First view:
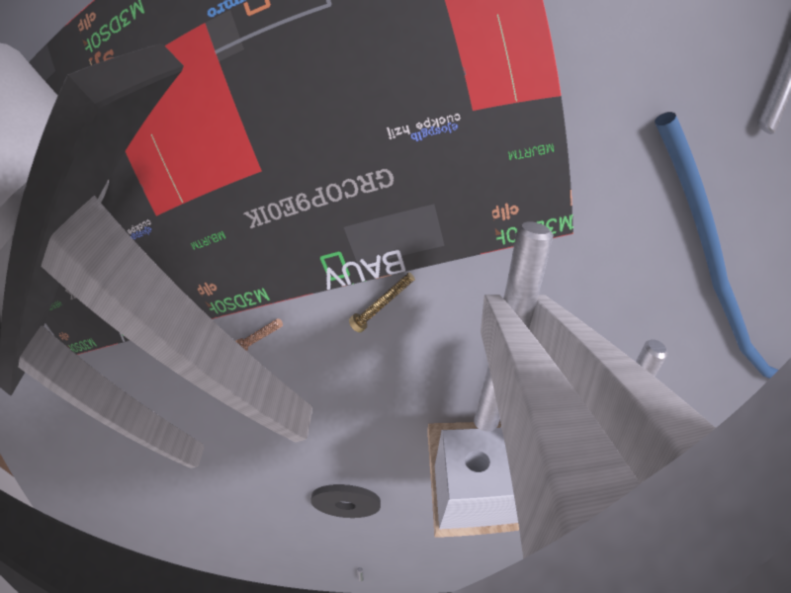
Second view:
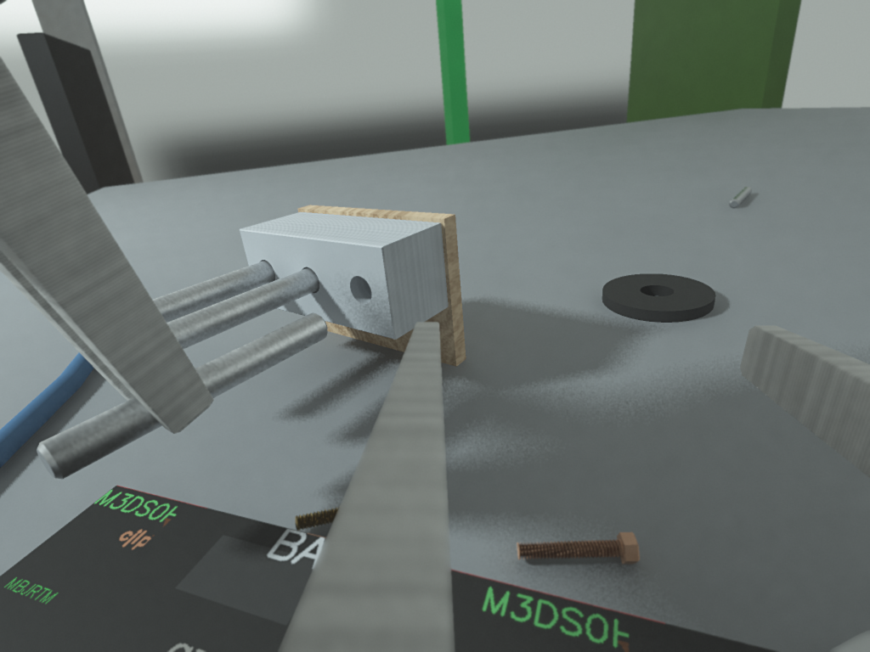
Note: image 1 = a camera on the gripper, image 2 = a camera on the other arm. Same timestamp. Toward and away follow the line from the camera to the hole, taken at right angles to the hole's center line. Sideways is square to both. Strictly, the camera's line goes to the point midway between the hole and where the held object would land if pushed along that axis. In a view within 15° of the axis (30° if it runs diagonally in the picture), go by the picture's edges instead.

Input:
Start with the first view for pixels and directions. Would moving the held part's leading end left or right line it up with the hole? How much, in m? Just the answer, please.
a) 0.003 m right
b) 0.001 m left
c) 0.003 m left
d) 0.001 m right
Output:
d
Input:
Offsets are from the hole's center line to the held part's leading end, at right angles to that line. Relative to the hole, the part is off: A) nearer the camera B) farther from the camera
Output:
B
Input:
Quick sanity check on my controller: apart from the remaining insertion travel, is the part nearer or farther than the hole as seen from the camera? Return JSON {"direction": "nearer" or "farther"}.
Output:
{"direction": "farther"}
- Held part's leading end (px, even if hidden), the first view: x=485, y=422
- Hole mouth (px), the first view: x=477, y=461
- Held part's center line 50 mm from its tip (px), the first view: x=527, y=268
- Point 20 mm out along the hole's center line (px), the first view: x=490, y=423
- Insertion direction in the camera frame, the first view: [-0.01, 0.82, 0.58]
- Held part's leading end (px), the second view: x=319, y=324
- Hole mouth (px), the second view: x=360, y=290
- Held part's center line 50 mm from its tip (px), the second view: x=104, y=434
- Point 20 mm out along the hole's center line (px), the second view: x=301, y=318
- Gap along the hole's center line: 0.015 m
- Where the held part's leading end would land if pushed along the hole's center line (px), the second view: x=362, y=303
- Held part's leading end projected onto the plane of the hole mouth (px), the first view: x=476, y=451
